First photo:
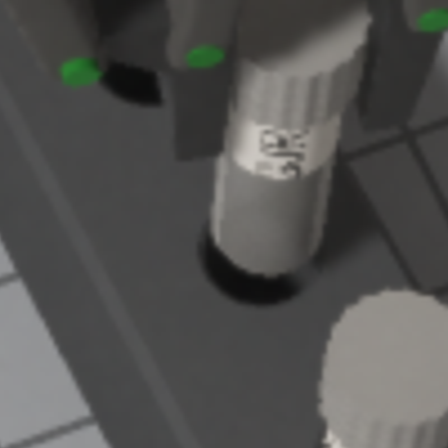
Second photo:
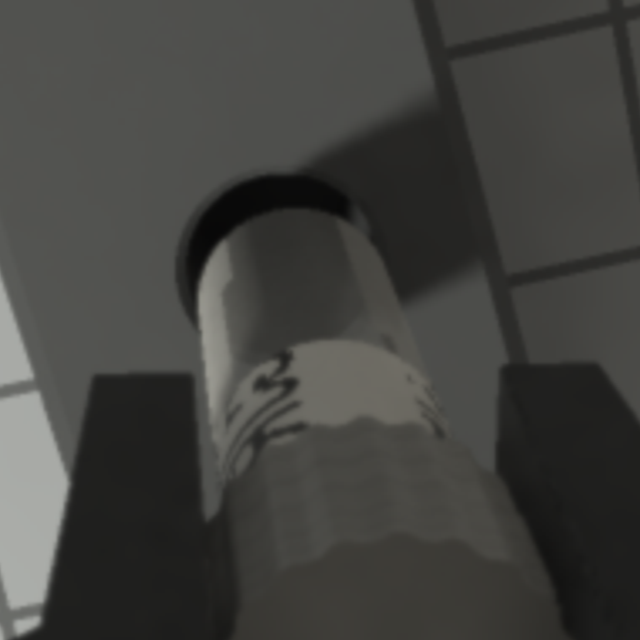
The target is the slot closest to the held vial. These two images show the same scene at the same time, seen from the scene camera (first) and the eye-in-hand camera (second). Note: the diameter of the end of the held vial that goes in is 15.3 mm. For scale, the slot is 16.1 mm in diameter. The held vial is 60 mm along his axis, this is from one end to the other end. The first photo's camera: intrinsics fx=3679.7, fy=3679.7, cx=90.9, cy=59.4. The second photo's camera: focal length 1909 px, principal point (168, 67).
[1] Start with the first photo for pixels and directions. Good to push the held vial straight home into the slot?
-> Yes. It's lined up and straight, so guide it straight in.
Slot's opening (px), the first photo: (261, 250)
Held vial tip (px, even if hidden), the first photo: (267, 228)
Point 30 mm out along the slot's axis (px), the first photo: (274, 149)
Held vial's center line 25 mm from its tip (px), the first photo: (277, 142)
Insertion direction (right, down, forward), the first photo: [-0.01, 0.49, 0.87]
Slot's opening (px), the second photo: (282, 268)
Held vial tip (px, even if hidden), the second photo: (293, 295)
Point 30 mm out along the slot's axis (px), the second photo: (317, 413)
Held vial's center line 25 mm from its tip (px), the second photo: (325, 423)
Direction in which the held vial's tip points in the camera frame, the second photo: [-0.02, -0.23, 0.97]
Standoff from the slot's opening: 7 mm
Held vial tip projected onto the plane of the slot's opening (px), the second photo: (286, 268)
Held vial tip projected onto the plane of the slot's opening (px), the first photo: (264, 250)
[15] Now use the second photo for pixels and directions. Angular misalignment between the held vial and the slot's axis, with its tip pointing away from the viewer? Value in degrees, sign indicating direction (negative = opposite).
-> 0
